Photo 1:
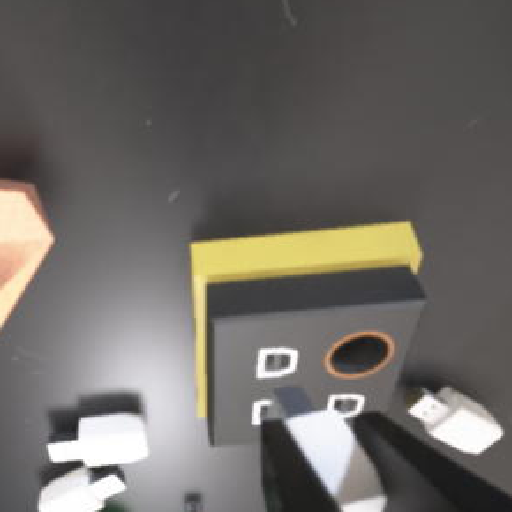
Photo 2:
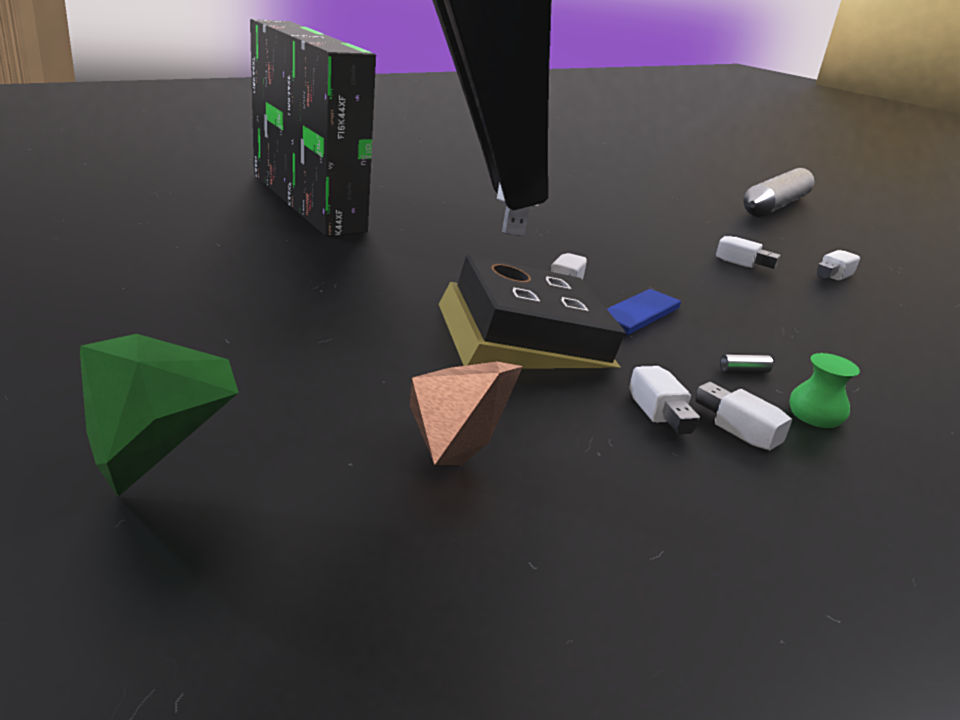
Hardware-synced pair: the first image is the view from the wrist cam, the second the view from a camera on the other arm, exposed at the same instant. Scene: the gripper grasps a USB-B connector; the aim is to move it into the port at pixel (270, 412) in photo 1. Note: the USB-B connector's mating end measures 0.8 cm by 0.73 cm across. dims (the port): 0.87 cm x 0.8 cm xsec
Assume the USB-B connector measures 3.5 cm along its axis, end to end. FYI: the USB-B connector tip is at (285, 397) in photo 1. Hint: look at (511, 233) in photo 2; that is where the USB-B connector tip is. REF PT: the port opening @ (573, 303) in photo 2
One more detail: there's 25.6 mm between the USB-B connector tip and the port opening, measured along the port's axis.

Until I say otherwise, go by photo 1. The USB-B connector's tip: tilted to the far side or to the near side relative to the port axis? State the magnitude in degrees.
far side, 2 deg
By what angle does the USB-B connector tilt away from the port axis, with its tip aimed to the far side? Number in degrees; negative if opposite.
2
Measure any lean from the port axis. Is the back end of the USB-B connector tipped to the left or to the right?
right
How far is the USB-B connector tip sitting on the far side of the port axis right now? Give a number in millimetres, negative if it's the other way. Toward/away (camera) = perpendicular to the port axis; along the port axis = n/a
-38.6
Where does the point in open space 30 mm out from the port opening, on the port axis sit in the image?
(289, 495)
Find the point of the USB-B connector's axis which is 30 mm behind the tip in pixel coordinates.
(344, 499)
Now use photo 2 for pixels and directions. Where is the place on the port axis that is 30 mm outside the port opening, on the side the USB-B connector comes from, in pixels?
(597, 239)
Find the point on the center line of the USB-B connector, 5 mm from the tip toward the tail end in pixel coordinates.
(514, 221)
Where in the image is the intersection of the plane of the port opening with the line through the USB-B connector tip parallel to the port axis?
(493, 291)
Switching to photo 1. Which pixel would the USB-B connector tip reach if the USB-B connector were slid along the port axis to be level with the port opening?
(266, 323)
